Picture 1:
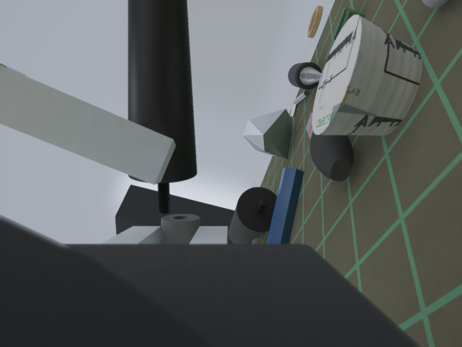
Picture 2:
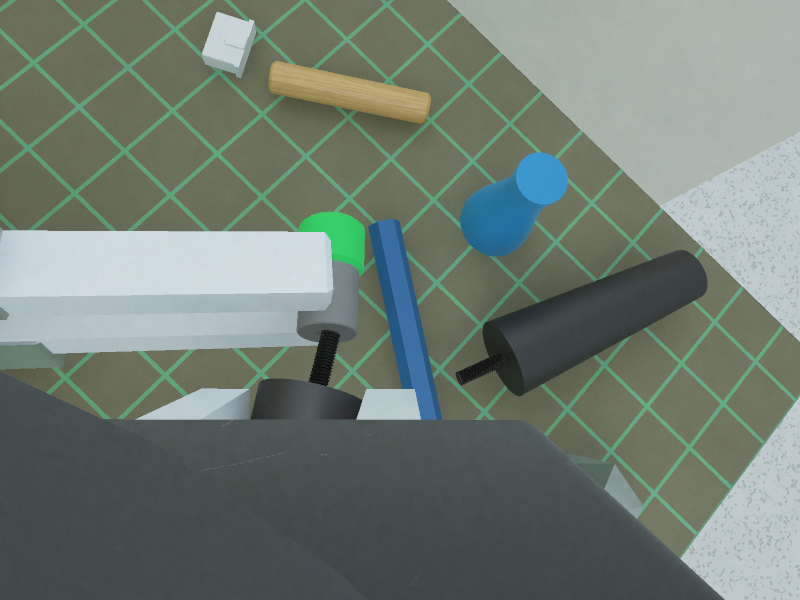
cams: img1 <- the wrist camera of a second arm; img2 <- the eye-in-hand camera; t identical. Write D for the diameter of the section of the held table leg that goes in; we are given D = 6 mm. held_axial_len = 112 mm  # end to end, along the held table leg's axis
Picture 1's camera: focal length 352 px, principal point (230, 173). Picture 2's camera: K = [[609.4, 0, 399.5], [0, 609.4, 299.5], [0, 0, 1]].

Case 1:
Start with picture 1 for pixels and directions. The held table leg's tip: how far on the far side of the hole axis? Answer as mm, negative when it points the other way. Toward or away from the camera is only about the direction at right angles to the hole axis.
2.2
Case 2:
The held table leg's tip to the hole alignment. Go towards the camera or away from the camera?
Towards
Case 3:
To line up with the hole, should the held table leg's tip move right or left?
Right
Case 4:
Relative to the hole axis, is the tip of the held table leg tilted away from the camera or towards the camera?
Away
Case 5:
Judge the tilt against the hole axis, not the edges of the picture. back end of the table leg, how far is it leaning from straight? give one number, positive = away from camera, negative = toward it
-11°
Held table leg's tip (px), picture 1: (164, 212)
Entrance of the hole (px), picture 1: (180, 217)
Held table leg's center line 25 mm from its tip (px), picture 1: (162, 162)
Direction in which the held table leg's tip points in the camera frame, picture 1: [-0.02, 0.96, 0.27]
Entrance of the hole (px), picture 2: (327, 333)
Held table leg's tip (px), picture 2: (331, 333)
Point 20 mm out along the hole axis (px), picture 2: (323, 396)
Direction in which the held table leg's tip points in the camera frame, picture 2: [0.19, -0.90, 0.39]
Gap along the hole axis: 2.7 mm
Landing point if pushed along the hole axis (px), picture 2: (331, 324)
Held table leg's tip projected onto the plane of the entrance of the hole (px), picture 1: (164, 217)
